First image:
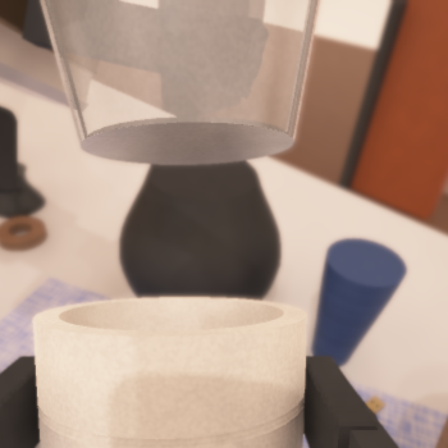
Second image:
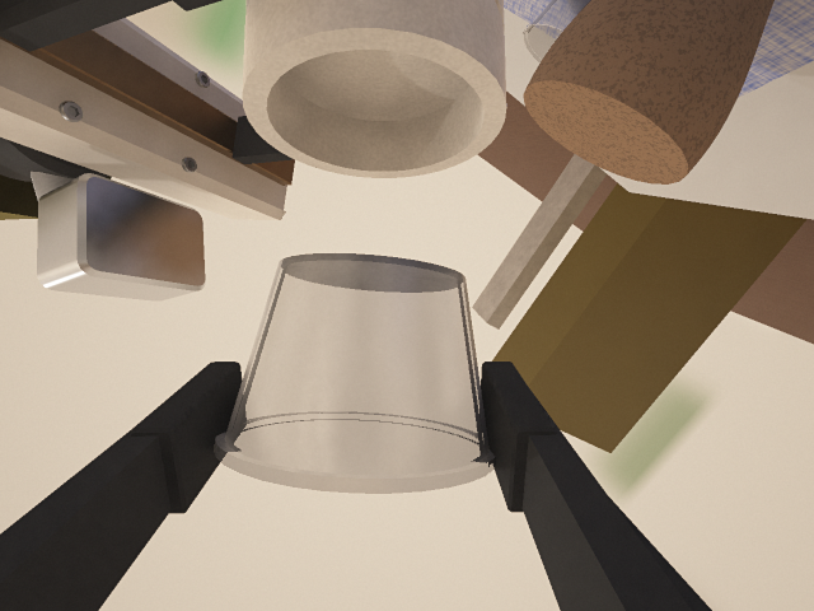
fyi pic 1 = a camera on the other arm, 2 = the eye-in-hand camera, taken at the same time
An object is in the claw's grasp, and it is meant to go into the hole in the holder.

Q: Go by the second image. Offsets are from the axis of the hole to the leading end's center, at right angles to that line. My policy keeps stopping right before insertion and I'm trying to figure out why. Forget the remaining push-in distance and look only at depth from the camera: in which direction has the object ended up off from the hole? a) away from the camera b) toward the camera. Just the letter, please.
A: a

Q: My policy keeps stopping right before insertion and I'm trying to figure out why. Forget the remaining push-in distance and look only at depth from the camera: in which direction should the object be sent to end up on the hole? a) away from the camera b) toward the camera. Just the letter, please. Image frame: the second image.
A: b

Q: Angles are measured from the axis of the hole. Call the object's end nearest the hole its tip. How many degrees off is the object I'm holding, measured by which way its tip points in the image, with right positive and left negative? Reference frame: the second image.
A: 4°

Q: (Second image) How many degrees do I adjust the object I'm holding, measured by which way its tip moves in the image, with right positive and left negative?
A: -4°

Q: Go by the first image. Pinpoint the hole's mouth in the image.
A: (174, 310)

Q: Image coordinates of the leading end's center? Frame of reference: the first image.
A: (188, 149)

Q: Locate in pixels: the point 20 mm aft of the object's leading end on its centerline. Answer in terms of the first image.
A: (184, 31)

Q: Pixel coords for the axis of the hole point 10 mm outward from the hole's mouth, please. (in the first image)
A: (173, 261)

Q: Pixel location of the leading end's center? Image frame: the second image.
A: (373, 275)

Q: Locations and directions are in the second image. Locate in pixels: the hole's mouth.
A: (377, 126)

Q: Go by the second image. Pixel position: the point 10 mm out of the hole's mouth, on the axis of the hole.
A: (377, 171)

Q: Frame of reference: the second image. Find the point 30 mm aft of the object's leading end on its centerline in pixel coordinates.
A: (362, 418)

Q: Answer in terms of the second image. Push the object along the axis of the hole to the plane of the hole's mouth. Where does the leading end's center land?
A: (374, 136)

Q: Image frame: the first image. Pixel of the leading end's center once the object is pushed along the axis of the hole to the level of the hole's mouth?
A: (190, 312)
